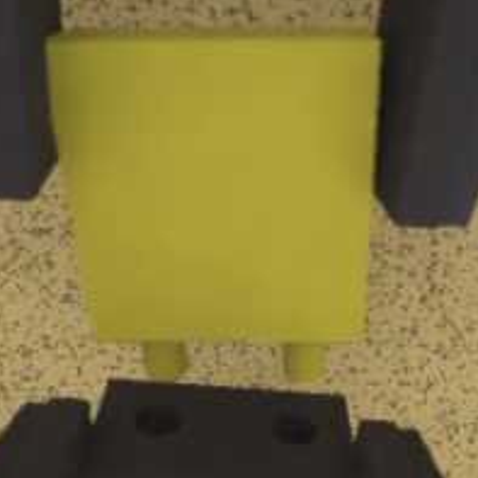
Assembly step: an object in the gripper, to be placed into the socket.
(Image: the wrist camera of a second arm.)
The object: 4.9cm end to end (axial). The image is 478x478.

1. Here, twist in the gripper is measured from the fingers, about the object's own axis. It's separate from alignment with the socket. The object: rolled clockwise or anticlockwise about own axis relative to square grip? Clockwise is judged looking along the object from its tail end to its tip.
Clockwise

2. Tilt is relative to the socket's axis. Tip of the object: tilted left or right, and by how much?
Right by 7°

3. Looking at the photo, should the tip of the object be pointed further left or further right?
It should be pointed further left.

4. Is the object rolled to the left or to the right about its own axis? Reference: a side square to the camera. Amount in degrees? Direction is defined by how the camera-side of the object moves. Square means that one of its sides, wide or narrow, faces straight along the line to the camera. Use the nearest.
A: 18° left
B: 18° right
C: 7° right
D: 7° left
D

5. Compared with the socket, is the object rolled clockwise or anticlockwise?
Clockwise

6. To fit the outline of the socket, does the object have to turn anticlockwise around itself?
Yes

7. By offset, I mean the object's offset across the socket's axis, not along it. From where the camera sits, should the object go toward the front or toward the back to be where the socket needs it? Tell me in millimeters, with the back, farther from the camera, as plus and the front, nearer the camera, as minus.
-3.8 mm

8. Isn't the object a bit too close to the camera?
No

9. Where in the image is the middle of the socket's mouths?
(227, 424)

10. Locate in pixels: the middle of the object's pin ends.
(235, 373)

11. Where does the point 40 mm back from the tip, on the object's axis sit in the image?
(219, 109)

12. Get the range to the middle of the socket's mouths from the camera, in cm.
10.9 cm

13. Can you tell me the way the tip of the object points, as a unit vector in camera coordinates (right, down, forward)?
[0.01, 0.85, 0.53]

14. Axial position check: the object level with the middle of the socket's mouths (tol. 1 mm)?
No

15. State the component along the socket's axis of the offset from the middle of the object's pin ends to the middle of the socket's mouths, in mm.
7.5 mm

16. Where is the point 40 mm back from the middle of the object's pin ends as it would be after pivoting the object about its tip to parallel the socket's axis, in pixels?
(256, 112)

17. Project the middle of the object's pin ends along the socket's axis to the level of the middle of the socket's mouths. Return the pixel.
(232, 410)
